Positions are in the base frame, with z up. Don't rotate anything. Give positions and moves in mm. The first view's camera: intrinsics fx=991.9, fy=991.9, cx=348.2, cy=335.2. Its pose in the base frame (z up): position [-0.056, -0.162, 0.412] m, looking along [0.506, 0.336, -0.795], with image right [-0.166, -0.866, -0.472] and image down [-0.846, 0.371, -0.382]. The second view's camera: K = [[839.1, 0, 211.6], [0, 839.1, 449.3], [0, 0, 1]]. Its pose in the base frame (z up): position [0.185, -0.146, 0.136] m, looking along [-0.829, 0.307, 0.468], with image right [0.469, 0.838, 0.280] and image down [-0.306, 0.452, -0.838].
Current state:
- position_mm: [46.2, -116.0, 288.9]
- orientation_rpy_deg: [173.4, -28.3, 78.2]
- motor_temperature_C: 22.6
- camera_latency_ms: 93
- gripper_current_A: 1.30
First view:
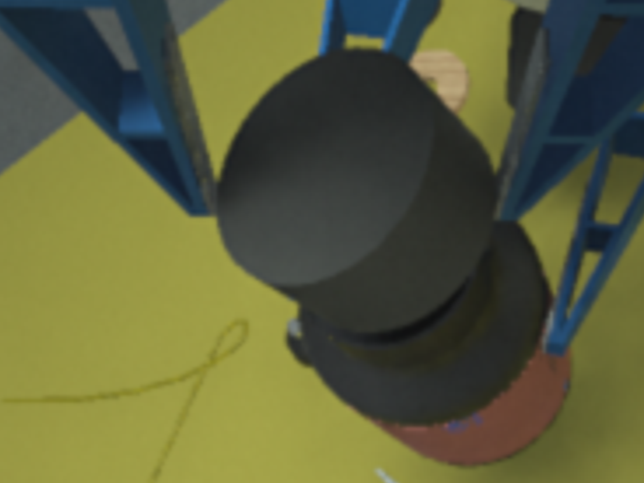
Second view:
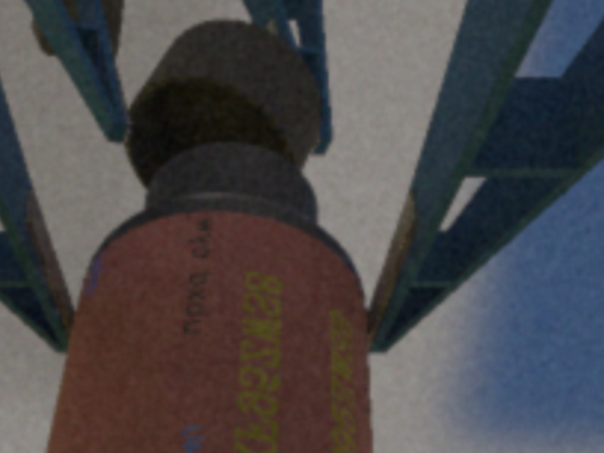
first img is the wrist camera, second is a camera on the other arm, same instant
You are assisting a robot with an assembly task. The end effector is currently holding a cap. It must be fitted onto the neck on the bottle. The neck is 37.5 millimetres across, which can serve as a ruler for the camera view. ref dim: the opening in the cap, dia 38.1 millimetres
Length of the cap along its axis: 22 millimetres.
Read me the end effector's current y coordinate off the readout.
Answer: -116.0
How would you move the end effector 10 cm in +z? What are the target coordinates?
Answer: [46.2, -116.0, 388.9]
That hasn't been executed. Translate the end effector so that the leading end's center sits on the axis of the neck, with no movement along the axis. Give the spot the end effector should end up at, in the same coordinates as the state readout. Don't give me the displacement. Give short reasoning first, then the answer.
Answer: Now at [46.2, -116.0, 288.9]
Move by [2.4, 5.8, 1.3]
x: 46.2 + 2.4 = 48.6
y: -116.0 + 5.8 = -110.2
z: 288.9 + 1.3 = 290.2
Answer: [48.6, -110.2, 290.2]
